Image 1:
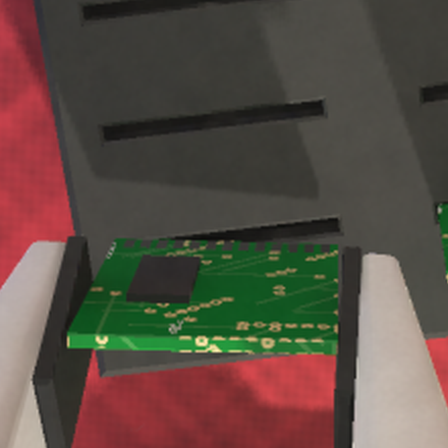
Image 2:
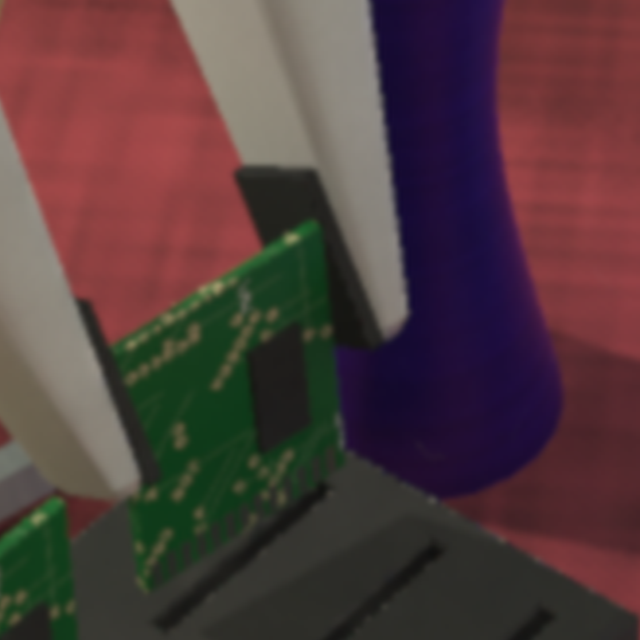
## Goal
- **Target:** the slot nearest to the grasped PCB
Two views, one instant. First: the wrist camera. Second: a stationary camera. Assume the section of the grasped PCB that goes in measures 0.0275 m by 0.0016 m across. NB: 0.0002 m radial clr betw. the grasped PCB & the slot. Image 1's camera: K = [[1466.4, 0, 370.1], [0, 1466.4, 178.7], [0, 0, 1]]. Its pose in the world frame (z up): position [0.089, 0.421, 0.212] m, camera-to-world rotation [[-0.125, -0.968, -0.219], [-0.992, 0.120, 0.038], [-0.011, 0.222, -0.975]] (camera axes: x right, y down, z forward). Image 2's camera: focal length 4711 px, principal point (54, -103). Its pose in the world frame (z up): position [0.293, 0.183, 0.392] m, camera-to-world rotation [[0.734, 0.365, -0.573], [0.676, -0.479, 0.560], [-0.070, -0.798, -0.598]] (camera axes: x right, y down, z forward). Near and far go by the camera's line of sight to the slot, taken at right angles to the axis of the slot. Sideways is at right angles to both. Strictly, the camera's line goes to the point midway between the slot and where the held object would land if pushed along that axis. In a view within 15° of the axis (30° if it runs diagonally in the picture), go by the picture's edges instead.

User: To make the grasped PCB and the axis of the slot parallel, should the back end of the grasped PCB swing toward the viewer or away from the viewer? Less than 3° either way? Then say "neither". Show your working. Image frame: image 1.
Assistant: Leading end at (226, 247)
30 mm back along its center line: (206, 330)
If it were straight, that would be at (196, 323)
The difference has a component of 2.4 px away from the viewer
At about 9.08 px/mm, that's 2.4 / 9.08 = 0.3 mm
Its back end leans asin(0.3 / 30) = 1° that way, so its leading end points toward the viewer
=> neither
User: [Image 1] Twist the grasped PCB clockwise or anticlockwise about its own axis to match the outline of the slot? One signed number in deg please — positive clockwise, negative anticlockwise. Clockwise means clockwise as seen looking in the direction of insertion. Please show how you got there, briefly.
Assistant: Across its leading end, its midline runs from (115, 243) to (337, 250)
Matched to the slot, that would run from (117, 261) to (336, 233)
So it's rolled about 9° clockwise
=> -9
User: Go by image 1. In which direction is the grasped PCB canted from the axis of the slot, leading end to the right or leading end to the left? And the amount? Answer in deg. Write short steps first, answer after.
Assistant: Leading end at (226, 247)
30 mm back along its center line: (206, 330)
If it were straight, that would be at (196, 323)
The difference has a component of 11.8 px to the right
At about 9.59 px/mm, that's 11.8 / 9.59 = 1.2 mm
Its back end leans asin(1.2 / 30) = 2° that way, so its leading end points to the left
=> 2° left
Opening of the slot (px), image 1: (230, 238)
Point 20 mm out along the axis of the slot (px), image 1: (212, 284)
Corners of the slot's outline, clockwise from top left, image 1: (121, 244), (338, 218), (340, 232), (123, 258)
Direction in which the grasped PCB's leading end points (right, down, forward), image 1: [-0.02, -0.24, 0.97]
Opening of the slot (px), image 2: (245, 553)
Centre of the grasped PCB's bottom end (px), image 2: (243, 526)
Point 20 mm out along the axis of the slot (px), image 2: (236, 416)
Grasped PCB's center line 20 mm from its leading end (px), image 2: (226, 388)
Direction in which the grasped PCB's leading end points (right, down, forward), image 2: [0.11, 0.79, 0.60]
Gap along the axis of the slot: 4.0 mm
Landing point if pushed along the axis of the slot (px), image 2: (245, 553)
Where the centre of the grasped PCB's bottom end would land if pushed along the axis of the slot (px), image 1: (230, 238)
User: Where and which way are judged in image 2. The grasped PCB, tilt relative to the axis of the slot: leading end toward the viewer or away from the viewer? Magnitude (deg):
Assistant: 0°
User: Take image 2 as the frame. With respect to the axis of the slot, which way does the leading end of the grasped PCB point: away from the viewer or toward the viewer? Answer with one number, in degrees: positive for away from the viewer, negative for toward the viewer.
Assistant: 0
